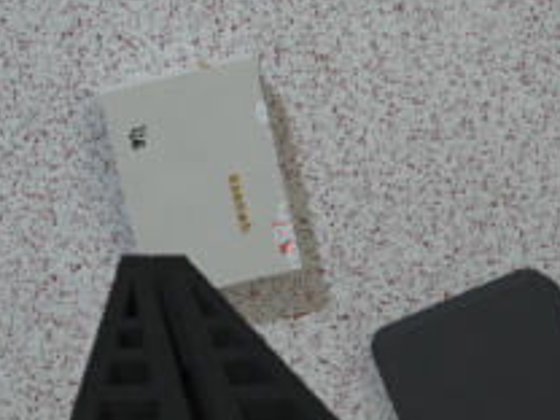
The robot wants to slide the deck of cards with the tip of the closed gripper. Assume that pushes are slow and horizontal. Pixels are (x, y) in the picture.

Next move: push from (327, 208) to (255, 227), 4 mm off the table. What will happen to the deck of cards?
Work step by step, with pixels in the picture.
In the picture, it goes mostly left.
The center of mass is at (198, 176).
The push's line passes below the center of mass.
Pushing left, below the center of mass, turns it clockwise.
Answer: It slides, and turns clockwise by about 15° (seen from above).
